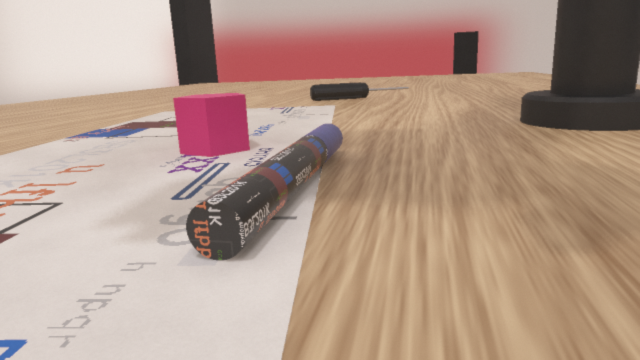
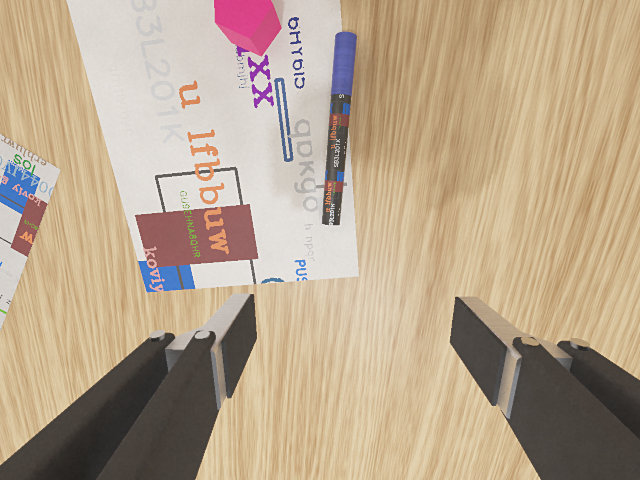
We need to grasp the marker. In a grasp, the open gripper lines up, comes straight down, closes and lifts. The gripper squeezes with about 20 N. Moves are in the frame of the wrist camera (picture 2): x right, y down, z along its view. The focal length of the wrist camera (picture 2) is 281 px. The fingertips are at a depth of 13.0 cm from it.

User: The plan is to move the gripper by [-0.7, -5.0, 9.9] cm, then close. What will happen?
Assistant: The fingers miss it, and close on air.
